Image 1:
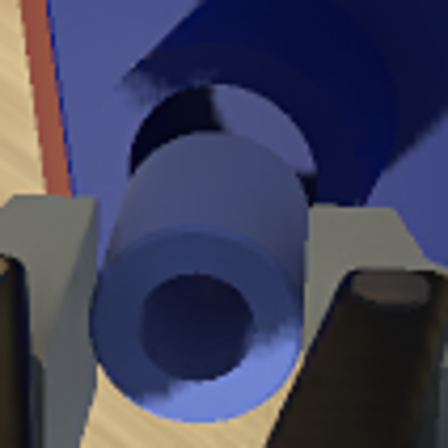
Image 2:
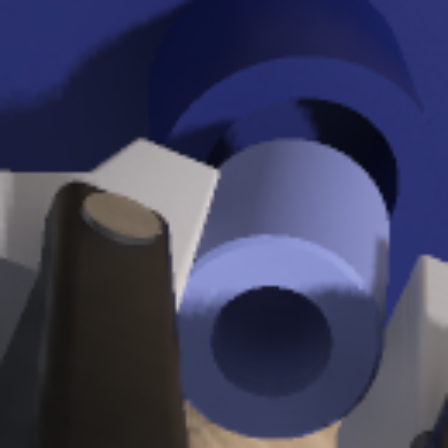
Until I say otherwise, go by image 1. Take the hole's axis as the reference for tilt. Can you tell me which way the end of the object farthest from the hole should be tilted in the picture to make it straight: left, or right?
Left
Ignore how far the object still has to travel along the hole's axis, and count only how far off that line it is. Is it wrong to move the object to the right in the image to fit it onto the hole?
Yes
